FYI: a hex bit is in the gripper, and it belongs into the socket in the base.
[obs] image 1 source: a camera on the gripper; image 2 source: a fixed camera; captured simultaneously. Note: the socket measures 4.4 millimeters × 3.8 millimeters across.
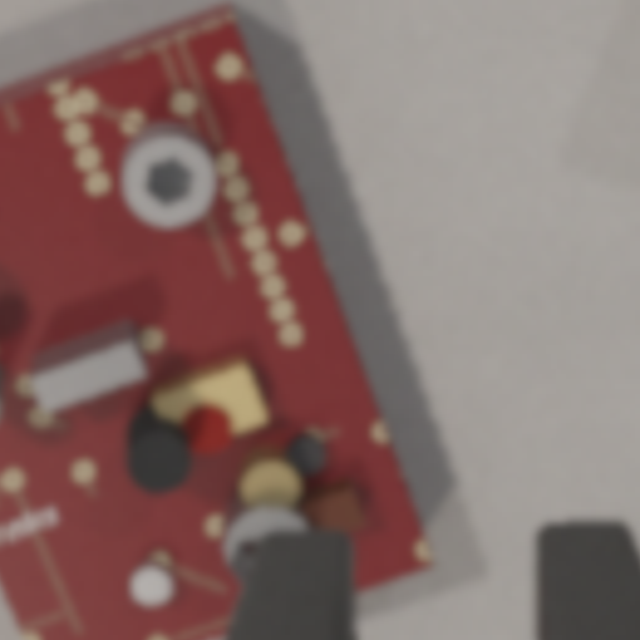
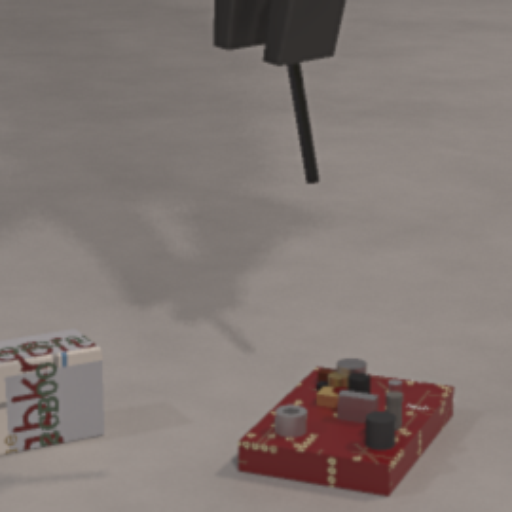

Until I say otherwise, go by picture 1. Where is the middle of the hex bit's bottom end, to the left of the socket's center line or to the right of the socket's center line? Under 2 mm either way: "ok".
right

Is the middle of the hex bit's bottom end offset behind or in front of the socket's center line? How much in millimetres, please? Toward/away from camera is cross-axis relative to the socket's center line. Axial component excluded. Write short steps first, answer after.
Picture 1: tip at (252, 559), socket at (169, 181)
Picture 2: tip at (313, 182), socket at (291, 411)
Let g be the gap along the axis, d the offset away from picture 1's camera, and s the offset to the right in picture 1
s ≈ 2.4 mm
In picture 1 it looks 24.5 mm out along the axis: 0.26 g + 0.97 d - 0.02 s = 24.5
In picture 2 it looks 52.7 mm out along the axis: 0.93 g + 0.31 d + 0.21 s = 52.7
Solving: g = 52.4 mm, d = 11.3 mm
=> behind, 11.3 mm

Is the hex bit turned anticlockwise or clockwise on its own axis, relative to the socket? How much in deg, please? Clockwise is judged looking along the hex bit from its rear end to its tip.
Unclear from this view: somewhere between 35 degrees clockwise and 7 degrees clockwise. I'd look again from closer, or from another side.
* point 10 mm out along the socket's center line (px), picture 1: (172, 214)
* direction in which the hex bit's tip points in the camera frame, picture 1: [-0.24, -0.32, 0.92]
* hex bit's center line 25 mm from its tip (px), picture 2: (295, 74)
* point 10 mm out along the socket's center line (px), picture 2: (291, 371)
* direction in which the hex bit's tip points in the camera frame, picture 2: [0.16, 0.93, 0.34]
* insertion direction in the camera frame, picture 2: [-0.01, 0.92, 0.40]
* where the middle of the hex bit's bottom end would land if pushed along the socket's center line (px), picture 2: (309, 394)
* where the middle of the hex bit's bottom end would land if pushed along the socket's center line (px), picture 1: (215, 310)
